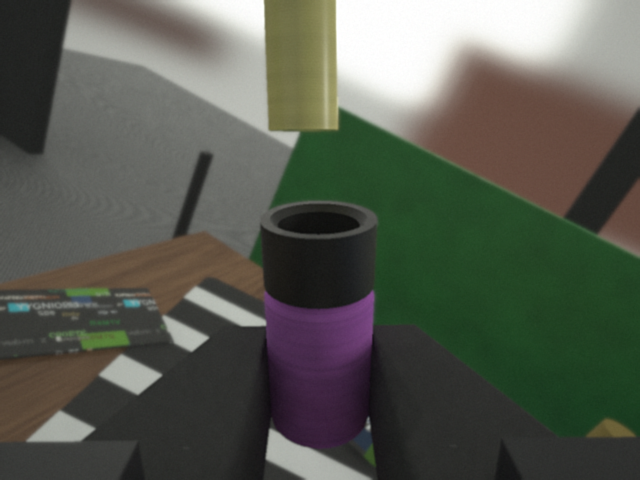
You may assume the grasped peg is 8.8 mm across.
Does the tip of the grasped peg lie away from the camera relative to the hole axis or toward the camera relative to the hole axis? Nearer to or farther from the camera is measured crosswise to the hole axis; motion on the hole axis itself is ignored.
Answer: away
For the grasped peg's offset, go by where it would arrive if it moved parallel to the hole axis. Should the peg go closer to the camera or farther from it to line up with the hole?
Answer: Closer
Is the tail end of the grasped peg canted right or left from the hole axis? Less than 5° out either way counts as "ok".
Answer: ok
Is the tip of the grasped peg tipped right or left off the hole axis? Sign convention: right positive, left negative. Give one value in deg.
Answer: 0.4
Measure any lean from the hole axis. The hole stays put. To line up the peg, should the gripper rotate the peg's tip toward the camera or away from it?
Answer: Rotate the tip 9.8° away from the camera.
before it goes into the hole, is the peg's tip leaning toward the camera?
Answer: yes
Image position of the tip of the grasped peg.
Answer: x=303, y=130
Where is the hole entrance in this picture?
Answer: x=318, y=217
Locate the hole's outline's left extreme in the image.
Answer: x=277, y=217
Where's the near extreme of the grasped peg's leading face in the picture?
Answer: x=302, y=128
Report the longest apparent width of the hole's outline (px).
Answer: 83 px
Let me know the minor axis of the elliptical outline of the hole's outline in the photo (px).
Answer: 27 px
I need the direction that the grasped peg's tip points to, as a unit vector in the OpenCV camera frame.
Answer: [0.02, 0.98, 0.21]
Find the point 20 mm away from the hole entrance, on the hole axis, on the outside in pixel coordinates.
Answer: x=317, y=42
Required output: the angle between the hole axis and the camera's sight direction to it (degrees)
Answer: 71.4°
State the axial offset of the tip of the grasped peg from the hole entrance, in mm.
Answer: 10.1 mm
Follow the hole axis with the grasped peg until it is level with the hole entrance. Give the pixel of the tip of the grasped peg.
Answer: x=304, y=206
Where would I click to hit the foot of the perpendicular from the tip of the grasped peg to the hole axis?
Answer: x=318, y=135
